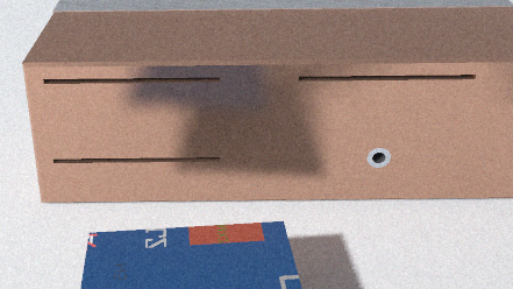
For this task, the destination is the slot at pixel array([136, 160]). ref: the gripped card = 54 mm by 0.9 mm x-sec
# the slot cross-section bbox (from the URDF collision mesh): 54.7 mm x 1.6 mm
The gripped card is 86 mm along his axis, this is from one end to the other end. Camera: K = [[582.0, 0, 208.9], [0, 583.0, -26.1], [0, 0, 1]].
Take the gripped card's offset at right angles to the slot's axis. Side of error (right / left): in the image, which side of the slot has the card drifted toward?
Right
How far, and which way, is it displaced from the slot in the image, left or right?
18 mm right
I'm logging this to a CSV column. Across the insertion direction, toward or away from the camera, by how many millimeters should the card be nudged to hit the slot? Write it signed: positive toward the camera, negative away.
-3
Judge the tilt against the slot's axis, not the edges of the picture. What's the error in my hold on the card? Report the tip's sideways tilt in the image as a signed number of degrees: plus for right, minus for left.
-5°
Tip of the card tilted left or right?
Left
